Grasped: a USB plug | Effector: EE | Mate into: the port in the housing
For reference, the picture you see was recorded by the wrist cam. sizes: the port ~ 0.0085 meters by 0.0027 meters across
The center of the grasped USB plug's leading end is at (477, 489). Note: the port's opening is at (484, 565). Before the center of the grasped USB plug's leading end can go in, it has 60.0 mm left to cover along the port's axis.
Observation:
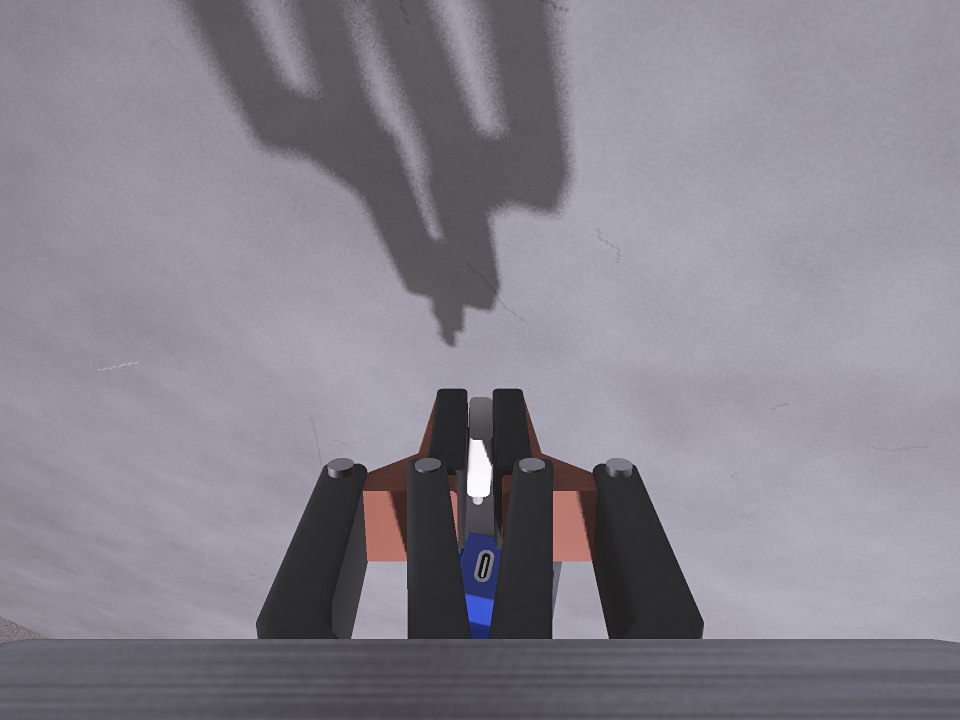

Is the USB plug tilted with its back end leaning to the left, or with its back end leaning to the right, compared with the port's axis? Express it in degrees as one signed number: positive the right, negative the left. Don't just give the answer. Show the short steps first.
Leading end at (477, 489)
30 mm back along its center line: (481, 420)
If it were straight, that would be at (476, 419)
The difference has a component of 4.9 px to the right
At about 4.69 px/mm, that's 4.9 / 4.69 = 1.0 mm
Its back end leans asin(1.0 / 30) = 2° that way, so its leading end points to the left
=> 2

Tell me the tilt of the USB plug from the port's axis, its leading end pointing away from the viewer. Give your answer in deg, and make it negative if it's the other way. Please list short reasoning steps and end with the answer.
If it were straight, the USB plug would be seen about 29° from end-on
It's seen about 29° from end-on
Its back end leans 29 - 29 = 0°
=> 0

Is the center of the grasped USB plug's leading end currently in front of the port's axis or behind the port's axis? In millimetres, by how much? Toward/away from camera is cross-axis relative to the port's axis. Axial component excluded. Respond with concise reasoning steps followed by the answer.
Leading end at (477, 489), port at (484, 565)
Gap along the axis ≈ 60.0 mm
Pushed straight in, it lands at (479, 586)
Its miss has a component of 20.8 px toward the viewer
Scale that way ≈ 3.09 px/mm
Offset = 20.8 / 3.09 = 6.7 mm
=> 6.7 mm in front

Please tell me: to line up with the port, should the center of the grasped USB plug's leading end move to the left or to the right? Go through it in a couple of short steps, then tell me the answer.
Leading end at (477, 489), port at (484, 565)
Gap along the axis ≈ 60.0 mm
Pushed straight in, it lands at (479, 586)
Its miss has a component of 4.8 px to the left
Scale that way ≈ 3.23 px/mm
Offset = 4.8 / 3.23 = 1.5 mm
=> Right

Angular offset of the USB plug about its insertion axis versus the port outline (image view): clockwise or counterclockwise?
counterclockwise

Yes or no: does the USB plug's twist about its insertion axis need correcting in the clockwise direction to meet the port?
Yes
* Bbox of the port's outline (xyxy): [477, 553, 490, 578]
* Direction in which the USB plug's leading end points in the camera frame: [-0.03, 0.62, 0.78]
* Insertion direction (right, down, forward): [0.01, 0.63, 0.78]
